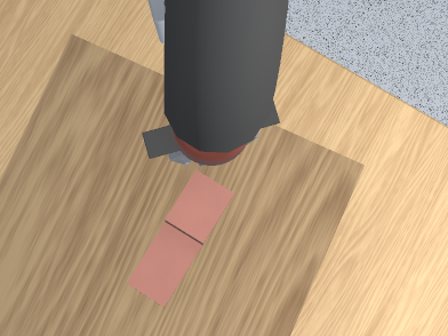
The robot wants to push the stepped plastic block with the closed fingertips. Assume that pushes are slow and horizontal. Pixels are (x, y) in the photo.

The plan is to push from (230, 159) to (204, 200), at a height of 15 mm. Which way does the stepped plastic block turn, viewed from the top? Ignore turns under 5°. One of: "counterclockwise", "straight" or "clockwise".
straight
